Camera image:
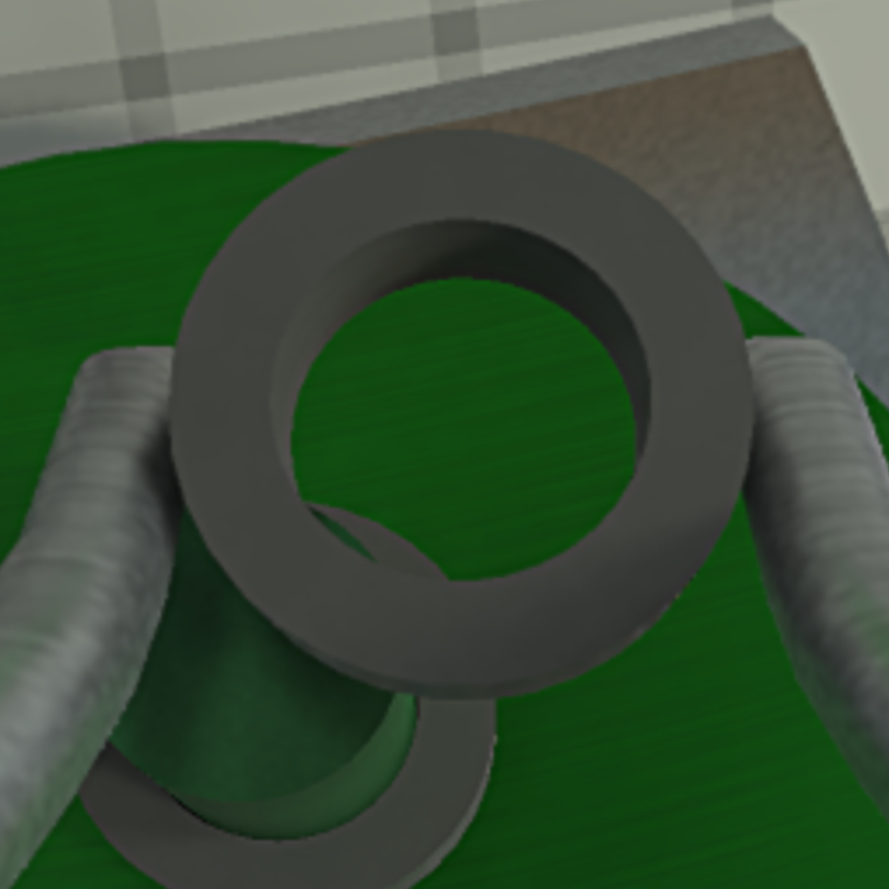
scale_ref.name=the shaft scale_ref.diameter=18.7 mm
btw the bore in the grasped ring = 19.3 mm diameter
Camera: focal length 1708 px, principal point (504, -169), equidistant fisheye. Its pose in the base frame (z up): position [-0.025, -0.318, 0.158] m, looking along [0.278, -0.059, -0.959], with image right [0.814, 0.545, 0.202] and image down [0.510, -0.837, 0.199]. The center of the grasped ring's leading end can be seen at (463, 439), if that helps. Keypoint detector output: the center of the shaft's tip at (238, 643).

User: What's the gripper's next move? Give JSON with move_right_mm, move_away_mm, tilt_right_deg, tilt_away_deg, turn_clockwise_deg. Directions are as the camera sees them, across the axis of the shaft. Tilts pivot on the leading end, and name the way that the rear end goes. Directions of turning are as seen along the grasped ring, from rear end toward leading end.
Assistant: {"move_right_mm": -15.0, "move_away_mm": -7.2, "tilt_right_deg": 2, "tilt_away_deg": 5, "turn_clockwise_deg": 0}
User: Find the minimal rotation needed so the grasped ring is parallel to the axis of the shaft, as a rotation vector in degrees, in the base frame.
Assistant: [-5, -3, -1]
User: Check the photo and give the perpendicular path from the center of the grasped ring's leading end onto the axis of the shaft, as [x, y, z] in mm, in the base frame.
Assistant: [-8.0, -13.4, 5.9]
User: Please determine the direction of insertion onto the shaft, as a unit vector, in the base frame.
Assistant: [0.53, -0.59, -0.62]
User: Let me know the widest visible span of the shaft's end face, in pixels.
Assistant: 325 px
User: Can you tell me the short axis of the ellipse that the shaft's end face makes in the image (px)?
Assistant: 308 px
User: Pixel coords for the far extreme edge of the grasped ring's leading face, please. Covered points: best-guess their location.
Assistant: (399, 203)
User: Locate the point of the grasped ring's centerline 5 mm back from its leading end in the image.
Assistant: (461, 417)
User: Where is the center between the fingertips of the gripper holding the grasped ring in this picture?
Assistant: (462, 384)
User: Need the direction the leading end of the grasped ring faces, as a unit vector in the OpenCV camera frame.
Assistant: [-0.01, 0.56, 0.83]
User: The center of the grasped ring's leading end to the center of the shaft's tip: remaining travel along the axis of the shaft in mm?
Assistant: Can't tell exactly from nearly end-on: roughly 3 to 14 mm. A side view would help.
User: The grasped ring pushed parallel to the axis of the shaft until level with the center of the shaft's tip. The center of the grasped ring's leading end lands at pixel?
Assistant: (463, 472)
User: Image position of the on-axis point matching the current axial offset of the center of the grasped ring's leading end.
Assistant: (224, 620)
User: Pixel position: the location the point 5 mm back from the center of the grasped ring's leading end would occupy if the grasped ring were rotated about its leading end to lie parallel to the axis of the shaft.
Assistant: (462, 409)
